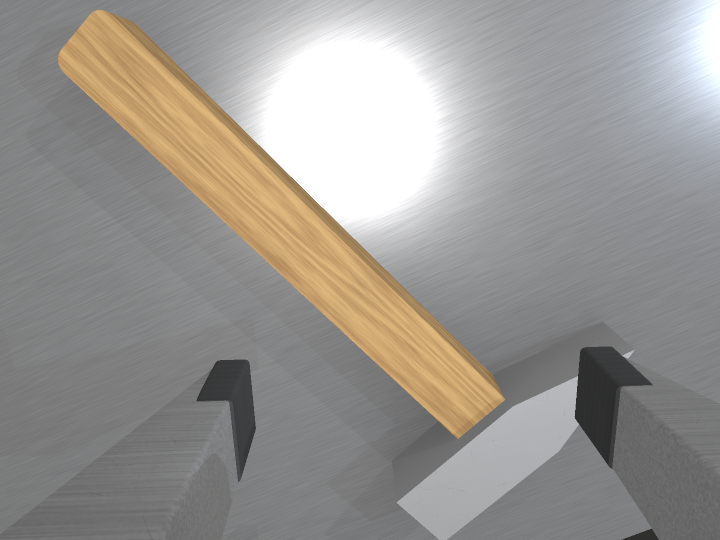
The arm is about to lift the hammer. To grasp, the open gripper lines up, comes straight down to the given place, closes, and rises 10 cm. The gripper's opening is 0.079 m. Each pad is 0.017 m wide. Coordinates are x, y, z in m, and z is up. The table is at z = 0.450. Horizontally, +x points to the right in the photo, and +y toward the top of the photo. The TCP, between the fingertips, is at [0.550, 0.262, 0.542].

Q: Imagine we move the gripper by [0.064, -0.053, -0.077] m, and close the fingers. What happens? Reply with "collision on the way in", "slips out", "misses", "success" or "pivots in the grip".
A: collision on the way in

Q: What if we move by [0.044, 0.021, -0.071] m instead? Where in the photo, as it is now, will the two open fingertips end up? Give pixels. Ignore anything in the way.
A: [409, 244] and [631, 236]

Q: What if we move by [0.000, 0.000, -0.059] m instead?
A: [282, 310] and [511, 302]

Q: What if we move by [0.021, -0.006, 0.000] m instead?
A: [337, 418] and [656, 407]

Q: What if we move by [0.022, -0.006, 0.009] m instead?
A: [344, 437] and [685, 425]

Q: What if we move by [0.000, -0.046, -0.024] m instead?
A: [274, 490] and [530, 480]

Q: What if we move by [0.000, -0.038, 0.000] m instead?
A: [260, 524] and [561, 513]

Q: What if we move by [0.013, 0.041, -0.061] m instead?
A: [317, 192] and [558, 183]
